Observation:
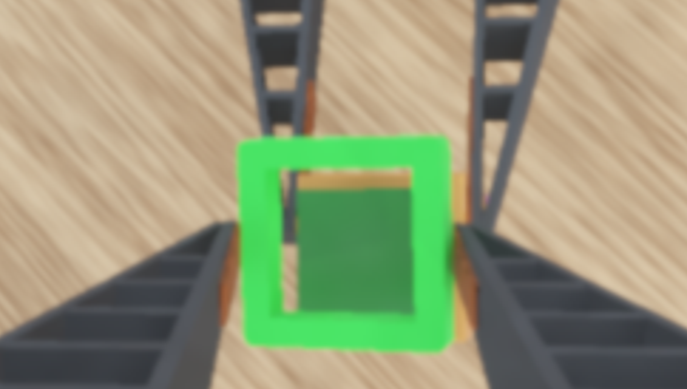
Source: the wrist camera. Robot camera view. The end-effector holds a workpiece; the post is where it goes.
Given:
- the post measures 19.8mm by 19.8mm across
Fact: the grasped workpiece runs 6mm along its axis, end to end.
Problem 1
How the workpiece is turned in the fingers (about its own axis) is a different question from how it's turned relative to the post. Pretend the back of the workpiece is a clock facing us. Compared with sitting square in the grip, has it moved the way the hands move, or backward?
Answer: It has moved backward, 2°.
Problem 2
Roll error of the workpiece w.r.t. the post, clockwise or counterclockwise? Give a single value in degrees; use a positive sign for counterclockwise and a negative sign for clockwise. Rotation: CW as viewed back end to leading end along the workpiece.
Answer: 0
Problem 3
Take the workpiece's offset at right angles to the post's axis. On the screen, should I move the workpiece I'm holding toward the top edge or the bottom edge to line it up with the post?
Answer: bottom
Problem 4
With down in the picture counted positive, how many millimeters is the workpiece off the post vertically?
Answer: -2 mm
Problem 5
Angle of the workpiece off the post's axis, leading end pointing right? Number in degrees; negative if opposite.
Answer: 9
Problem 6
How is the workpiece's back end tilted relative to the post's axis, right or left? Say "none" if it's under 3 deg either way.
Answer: Left
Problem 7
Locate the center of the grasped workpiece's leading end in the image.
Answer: (351, 239)
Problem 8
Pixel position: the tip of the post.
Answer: (364, 256)
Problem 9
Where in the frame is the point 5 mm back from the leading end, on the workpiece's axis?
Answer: (340, 244)
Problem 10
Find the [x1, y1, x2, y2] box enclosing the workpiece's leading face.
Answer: [251, 134, 455, 345]
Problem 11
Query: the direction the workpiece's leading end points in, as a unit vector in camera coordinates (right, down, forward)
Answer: [0.34, -0.08, 0.94]
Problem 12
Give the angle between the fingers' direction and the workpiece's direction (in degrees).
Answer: 19
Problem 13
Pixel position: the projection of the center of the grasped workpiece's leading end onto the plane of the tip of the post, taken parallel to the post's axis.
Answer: (361, 240)
